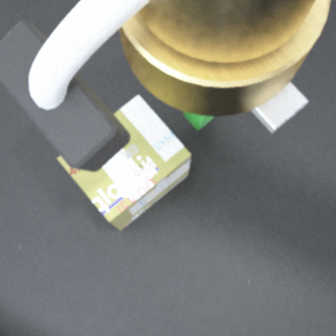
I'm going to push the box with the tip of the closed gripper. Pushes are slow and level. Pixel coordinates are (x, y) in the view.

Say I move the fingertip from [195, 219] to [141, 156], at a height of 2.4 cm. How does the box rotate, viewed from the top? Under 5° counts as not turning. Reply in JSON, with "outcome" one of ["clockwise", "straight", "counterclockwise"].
{"outcome": "counterclockwise"}
